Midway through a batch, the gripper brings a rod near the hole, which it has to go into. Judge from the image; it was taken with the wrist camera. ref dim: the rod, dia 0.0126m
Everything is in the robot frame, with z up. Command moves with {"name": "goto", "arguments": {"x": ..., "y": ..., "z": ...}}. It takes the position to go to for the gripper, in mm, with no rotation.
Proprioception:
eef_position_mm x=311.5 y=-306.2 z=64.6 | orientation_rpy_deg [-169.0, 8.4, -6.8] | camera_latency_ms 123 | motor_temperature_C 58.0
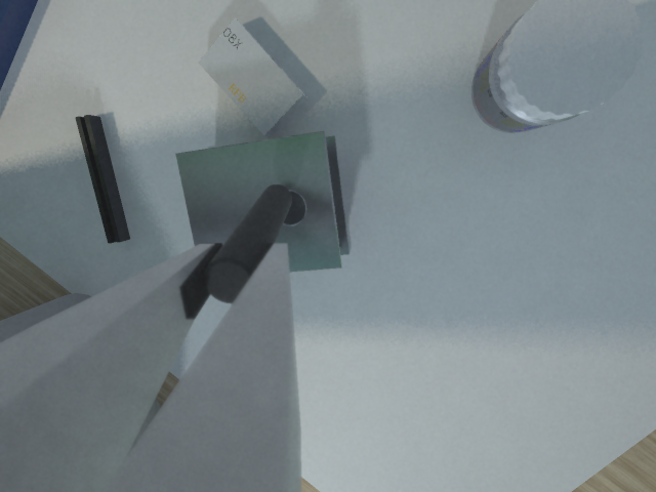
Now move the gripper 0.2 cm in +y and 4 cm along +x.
{"name": "goto", "arguments": {"x": 351.5, "y": -304.2, "z": 64.6}}
